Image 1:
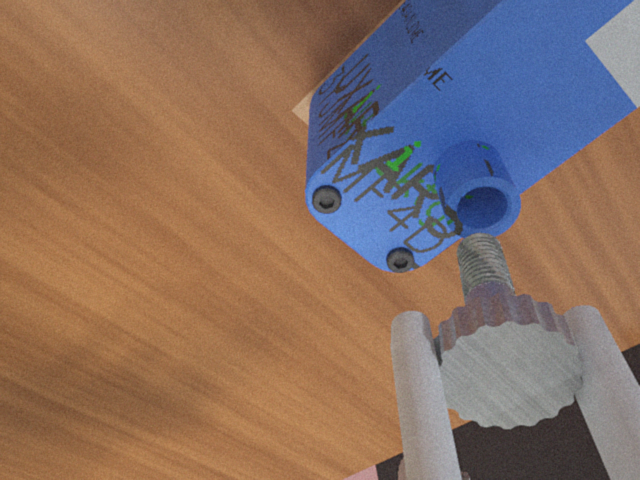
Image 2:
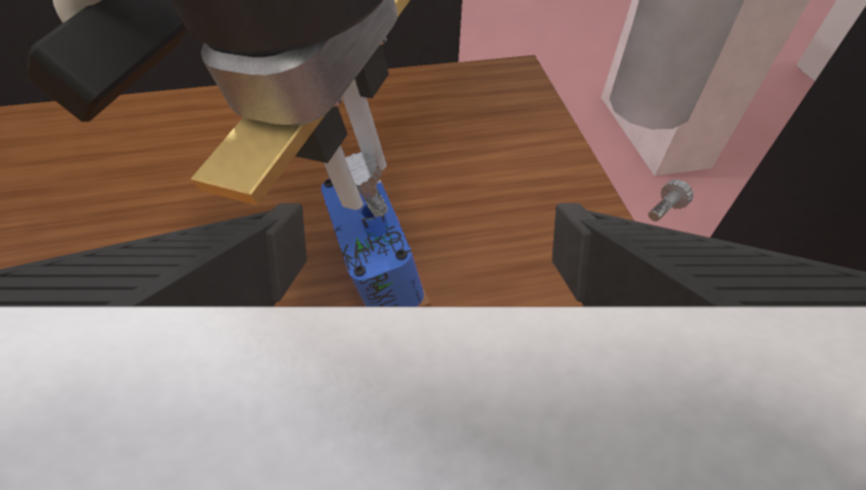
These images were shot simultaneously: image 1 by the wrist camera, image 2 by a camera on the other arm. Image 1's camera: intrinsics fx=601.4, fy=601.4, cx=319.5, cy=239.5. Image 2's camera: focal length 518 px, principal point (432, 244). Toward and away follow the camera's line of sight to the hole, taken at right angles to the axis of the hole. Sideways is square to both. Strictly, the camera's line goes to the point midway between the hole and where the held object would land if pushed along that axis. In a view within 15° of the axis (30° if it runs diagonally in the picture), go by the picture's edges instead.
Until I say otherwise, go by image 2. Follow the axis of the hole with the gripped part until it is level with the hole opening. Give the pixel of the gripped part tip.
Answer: (381, 214)

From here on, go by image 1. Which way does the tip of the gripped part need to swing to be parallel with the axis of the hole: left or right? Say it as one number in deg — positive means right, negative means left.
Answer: -3

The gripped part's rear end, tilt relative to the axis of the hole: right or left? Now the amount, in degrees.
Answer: 3° left

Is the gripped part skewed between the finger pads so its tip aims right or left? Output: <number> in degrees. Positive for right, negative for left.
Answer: 5

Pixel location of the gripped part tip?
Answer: (478, 250)

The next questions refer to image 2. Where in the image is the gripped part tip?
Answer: (380, 210)

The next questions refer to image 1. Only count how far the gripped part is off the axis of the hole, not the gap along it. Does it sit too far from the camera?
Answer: Yes.

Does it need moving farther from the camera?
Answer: No.

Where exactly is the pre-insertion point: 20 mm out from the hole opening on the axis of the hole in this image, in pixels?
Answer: (511, 284)

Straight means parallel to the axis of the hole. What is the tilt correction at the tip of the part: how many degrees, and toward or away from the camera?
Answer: 6° toward the camera

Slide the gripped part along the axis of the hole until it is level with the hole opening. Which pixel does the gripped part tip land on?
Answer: (475, 241)

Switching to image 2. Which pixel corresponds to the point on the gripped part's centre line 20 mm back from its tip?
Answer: (365, 185)

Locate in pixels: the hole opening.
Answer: (369, 210)

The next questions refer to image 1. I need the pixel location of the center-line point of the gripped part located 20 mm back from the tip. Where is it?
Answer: (495, 322)

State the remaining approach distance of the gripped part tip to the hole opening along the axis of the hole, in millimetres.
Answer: 2.8 mm

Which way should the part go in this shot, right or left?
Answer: It should go right.

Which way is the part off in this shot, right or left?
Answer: It's off to the left.

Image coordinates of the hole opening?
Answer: (482, 209)
